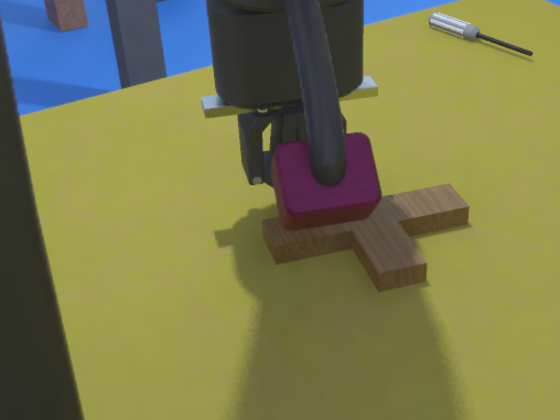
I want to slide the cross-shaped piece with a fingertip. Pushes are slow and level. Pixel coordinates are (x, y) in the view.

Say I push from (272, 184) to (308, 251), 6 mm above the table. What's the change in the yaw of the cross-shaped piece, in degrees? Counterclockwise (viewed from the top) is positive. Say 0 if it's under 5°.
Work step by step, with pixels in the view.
In the view, it goes mostly down.
The center of mass is at (366, 222).
The push's line passes left of the center of mass.
Pushing down, left of the center of mass, turns it counterclockwise.
Answer: 35
